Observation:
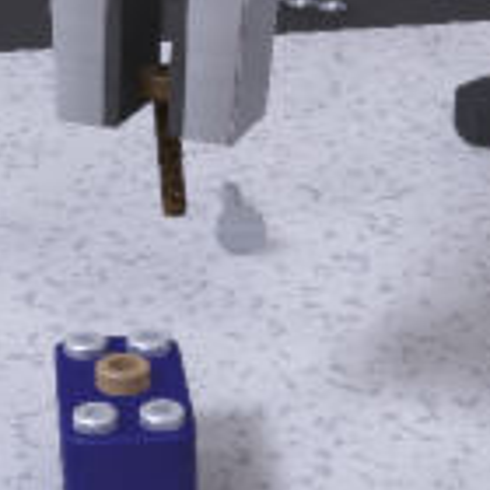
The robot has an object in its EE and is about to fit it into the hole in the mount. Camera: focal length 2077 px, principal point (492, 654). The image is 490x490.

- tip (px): (175, 213)
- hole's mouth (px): (122, 364)
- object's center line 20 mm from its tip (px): (164, 87)
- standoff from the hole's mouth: 22.7 mm
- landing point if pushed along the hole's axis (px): (177, 345)
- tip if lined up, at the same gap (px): (117, 230)
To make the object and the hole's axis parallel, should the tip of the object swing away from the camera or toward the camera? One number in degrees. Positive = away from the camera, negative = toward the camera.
1
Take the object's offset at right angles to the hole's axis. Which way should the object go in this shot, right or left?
It should go left.
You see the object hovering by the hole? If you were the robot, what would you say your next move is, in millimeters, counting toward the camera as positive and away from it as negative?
+6.6 mm
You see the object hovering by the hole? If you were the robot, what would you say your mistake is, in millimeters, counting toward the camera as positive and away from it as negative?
-6.6 mm
